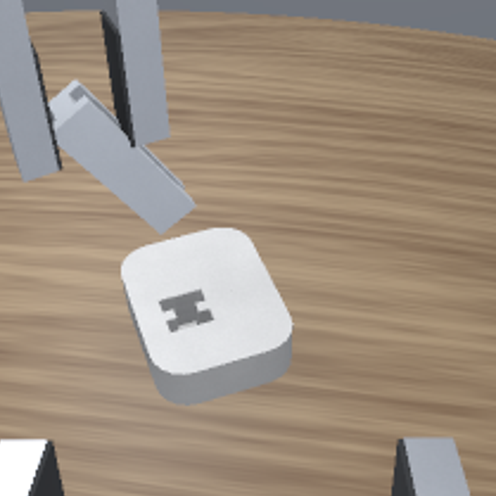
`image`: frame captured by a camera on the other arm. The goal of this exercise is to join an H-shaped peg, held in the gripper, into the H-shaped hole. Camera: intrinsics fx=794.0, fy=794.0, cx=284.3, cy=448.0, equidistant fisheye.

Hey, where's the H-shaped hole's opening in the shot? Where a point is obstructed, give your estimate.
(186, 310)
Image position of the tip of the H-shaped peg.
(171, 207)
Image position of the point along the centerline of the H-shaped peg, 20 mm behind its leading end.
(122, 162)
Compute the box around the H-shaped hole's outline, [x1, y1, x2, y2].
[160, 290, 212, 330]
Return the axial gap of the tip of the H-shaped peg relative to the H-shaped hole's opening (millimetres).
35.9
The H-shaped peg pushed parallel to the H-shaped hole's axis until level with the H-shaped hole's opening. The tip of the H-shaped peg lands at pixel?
(183, 305)
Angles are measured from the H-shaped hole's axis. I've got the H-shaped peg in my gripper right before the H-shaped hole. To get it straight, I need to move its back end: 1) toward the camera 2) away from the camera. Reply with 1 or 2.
2
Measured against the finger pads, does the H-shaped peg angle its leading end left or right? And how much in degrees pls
30° right
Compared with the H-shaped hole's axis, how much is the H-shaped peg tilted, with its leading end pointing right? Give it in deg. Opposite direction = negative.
29
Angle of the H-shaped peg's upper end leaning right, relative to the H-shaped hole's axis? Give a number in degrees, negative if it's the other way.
-29
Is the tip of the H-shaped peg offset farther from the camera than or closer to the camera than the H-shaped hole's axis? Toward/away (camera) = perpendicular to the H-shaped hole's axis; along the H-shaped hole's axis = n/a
Farther
